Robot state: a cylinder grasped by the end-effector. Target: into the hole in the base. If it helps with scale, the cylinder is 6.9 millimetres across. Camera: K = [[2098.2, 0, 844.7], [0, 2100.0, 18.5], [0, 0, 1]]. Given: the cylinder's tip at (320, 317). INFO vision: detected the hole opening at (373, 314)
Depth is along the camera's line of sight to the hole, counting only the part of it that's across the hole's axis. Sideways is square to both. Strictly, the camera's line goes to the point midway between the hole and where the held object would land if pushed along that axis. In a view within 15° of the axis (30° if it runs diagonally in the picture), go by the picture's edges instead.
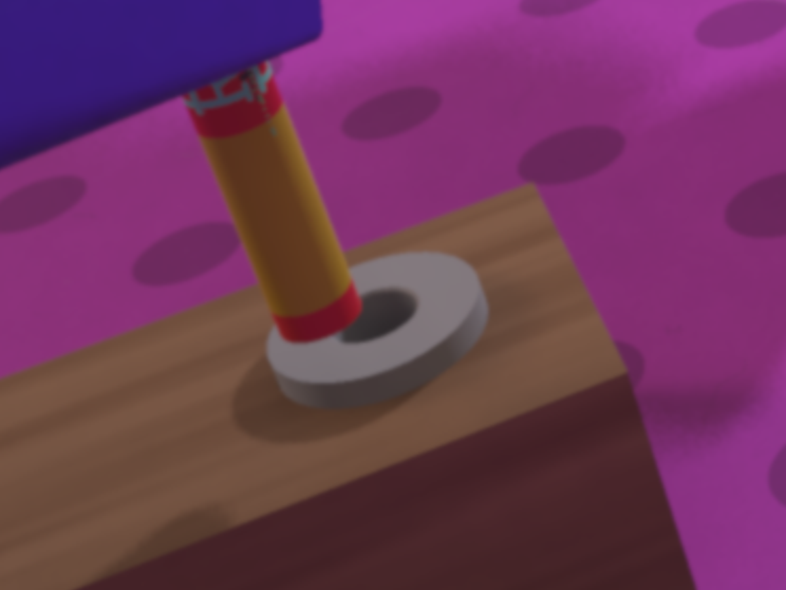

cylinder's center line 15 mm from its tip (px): (258, 162)
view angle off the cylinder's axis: 61°
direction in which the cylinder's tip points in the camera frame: [0.21, 0.87, 0.44]
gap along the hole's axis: 6.6 mm
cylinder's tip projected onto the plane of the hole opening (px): (345, 382)
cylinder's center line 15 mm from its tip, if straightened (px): (259, 162)
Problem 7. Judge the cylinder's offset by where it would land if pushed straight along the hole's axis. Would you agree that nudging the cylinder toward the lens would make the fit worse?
Yes
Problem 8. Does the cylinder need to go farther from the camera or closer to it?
Farther from the camera, by 8.7 mm.
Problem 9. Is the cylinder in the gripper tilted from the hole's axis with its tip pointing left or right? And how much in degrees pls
0°
